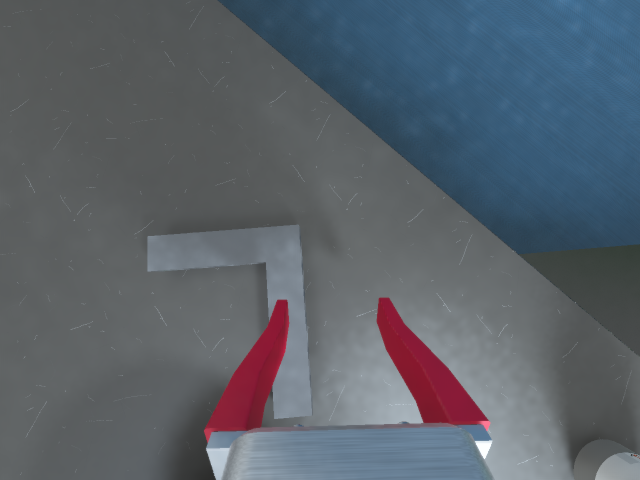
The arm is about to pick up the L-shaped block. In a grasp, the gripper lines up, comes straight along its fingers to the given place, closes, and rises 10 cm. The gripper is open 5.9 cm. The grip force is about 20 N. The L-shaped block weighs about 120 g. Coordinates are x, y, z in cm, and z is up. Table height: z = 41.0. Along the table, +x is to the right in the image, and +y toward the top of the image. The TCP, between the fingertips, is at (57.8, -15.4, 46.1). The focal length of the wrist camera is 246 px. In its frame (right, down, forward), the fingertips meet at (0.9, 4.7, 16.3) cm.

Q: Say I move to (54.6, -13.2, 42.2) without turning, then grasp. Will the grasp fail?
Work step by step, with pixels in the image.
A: Open fingertips: (256, 277) and (327, 276)
Their height above the table: 1.2 cm
Way in: clear.
The fingers overlap it by 1.4 cm from their tips.
Width at the pads: 2.8 cm
Once gripped, the pads press on it head-on.
Weight: about 120 g
Center of mass: (257, 289)
The pads can hold that.
Answer: No.

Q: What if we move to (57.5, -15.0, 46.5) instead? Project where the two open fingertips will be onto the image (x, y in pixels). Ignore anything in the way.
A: (284, 306) and (374, 304)
